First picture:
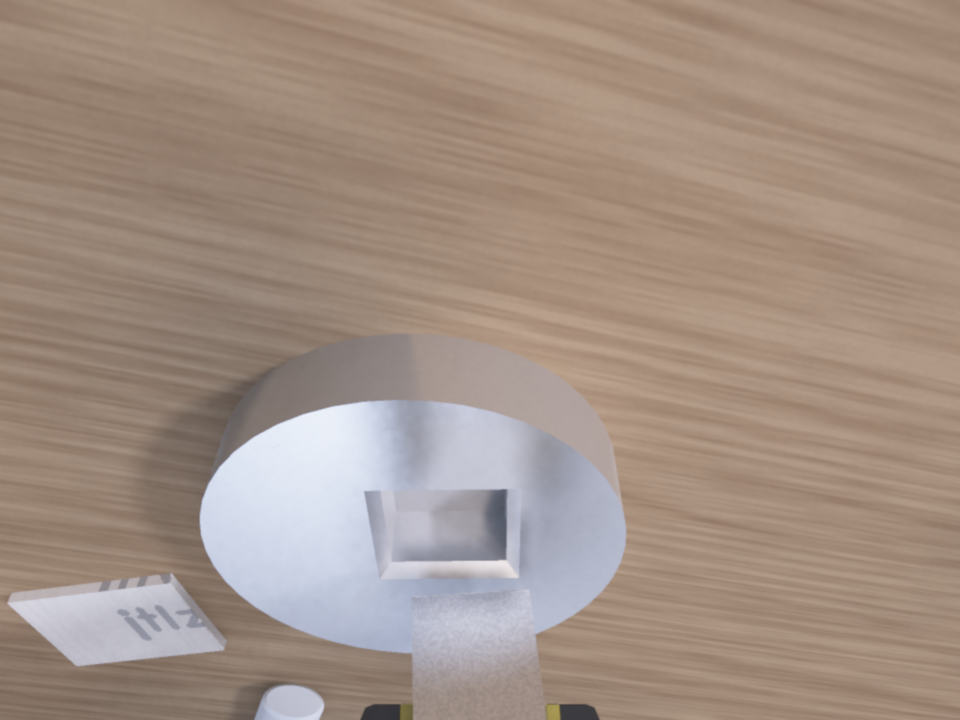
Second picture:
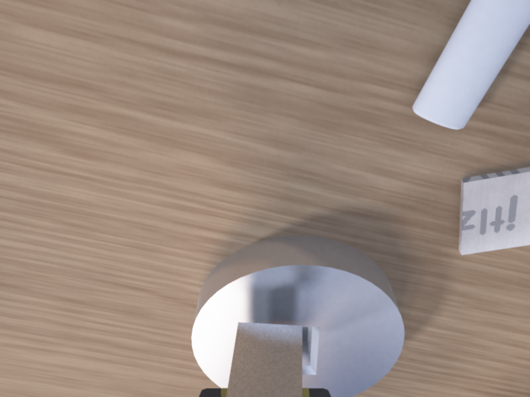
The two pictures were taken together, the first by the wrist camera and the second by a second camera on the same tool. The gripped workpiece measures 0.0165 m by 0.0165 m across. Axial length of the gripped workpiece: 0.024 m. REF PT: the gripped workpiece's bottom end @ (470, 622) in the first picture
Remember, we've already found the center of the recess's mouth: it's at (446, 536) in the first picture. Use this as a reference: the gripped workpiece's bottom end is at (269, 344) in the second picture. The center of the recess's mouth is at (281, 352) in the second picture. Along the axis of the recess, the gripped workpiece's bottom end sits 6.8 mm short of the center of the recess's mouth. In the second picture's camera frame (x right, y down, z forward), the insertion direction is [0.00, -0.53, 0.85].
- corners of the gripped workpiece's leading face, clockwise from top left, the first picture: (411, 595), (528, 587), (524, 647), (417, 654)
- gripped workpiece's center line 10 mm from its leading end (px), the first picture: (475, 688)
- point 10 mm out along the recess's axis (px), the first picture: (443, 598)
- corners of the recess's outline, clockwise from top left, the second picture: (250, 331), (312, 331), (310, 370), (252, 371)
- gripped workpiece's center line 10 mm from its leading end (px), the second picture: (267, 377)
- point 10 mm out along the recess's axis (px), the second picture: (282, 382)
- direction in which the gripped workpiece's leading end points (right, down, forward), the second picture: [0.07, -0.54, 0.84]
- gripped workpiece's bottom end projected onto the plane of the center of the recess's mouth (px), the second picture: (269, 324)
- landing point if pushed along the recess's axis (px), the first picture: (471, 582)
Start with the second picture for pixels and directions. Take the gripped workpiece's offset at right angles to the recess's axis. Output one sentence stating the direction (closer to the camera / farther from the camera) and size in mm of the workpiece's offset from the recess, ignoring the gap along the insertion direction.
The workpiece is 11.8 mm closer to the camera.
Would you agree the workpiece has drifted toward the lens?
Yes
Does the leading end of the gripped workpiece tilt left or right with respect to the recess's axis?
right
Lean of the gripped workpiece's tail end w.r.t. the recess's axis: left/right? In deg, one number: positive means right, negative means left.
-4.1
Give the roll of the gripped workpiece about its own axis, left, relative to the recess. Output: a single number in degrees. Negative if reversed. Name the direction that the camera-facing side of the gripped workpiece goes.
-0.9
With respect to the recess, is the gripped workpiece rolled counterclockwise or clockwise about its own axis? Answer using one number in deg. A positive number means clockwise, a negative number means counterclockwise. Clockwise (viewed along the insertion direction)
0.9
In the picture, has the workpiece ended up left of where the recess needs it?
Yes
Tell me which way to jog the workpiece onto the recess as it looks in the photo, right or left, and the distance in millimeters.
Right, 3.2 millimeters
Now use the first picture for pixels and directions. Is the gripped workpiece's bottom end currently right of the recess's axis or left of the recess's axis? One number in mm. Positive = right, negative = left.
3.9
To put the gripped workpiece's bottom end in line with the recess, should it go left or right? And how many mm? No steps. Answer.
3.9 mm left
